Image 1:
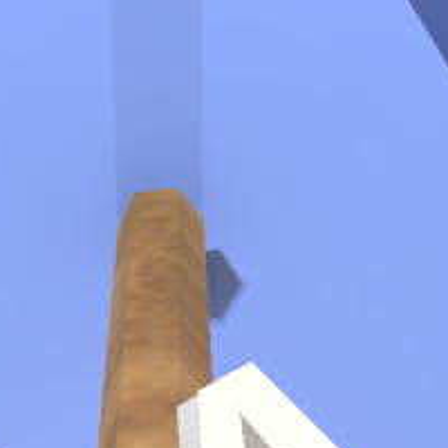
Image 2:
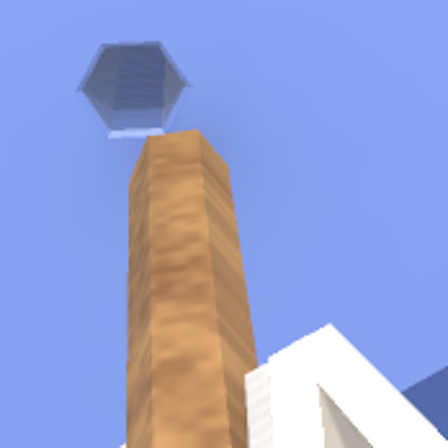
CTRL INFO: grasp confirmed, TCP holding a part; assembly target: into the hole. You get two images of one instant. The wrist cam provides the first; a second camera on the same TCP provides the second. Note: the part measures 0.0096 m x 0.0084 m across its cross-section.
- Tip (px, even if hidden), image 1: [160, 222]
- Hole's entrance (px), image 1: [198, 288]
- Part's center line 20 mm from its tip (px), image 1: [159, 312]
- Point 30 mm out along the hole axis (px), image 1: [215, 441]
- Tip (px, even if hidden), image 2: [178, 169]
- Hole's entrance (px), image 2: [133, 89]
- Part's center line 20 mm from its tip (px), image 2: [184, 264]
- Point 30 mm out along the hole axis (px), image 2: [119, 233]
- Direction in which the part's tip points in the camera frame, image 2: [-0.05, -0.23, 0.97]
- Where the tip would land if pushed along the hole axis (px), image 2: [178, 168]
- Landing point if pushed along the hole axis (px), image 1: [160, 221]
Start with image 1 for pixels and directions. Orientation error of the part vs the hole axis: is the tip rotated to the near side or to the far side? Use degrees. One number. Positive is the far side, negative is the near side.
-1.1
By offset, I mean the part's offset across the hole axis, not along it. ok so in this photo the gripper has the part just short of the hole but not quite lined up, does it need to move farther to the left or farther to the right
farther to the right
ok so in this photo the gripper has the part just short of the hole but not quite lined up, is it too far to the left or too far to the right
too far to the left
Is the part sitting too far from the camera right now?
No
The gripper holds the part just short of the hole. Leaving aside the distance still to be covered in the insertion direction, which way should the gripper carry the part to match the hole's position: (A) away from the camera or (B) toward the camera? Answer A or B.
A
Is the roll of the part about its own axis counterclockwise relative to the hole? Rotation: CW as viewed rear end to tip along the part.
Yes
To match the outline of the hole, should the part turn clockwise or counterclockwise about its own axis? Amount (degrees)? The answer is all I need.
Clockwise, 5.0 degrees
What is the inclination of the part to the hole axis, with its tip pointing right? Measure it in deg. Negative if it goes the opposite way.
2.0
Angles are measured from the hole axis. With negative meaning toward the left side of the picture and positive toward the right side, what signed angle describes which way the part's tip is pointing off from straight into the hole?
+2.0°
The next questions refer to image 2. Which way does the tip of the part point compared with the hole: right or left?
Left
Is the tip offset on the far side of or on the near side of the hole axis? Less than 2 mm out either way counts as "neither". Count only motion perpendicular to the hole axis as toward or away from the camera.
Far side
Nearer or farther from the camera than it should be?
farther
